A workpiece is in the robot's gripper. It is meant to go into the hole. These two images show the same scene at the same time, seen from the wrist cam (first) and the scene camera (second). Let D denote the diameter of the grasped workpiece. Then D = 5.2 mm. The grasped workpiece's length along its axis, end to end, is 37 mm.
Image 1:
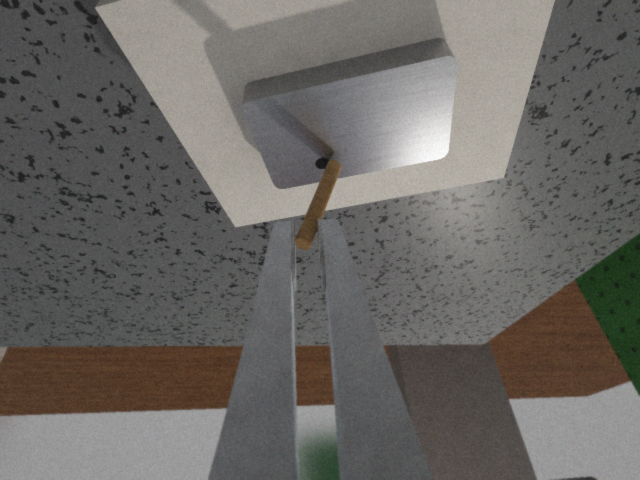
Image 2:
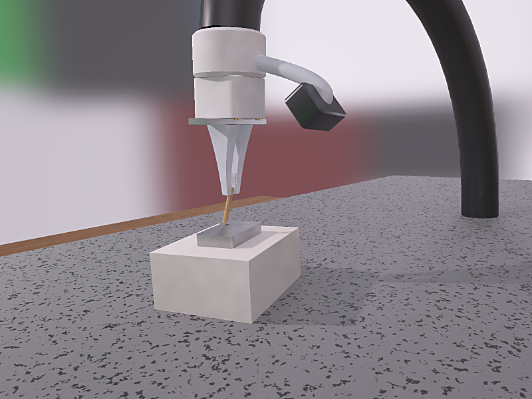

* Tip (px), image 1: x=334, y=165
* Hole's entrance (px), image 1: x=322, y=163
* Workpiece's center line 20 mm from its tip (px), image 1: x=318, y=204
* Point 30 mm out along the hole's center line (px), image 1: x=329, y=227
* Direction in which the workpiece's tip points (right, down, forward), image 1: [0.28, -0.75, 0.60]
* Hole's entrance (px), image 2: x=226, y=224
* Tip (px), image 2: x=224, y=223
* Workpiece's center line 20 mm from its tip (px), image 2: x=228, y=203
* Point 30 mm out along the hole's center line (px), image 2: x=225, y=195
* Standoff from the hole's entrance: 2.4 mm
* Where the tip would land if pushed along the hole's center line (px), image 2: x=224, y=225
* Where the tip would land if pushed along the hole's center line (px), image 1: x=333, y=161

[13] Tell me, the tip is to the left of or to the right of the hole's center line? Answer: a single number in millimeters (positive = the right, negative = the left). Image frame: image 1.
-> 4.1

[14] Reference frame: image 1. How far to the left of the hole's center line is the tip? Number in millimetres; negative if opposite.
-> -4.1

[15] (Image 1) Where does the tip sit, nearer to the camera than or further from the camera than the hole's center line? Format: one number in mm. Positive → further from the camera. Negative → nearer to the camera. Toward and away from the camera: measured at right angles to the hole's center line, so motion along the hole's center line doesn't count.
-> -0.4

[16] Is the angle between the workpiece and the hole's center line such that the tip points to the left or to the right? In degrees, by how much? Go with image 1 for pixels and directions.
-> 20° right

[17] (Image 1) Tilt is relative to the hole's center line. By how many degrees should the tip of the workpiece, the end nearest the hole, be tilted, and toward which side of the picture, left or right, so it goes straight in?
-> 20° to the left

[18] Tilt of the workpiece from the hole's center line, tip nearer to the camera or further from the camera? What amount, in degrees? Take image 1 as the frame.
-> 4° further

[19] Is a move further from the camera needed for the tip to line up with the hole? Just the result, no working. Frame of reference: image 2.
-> Yes
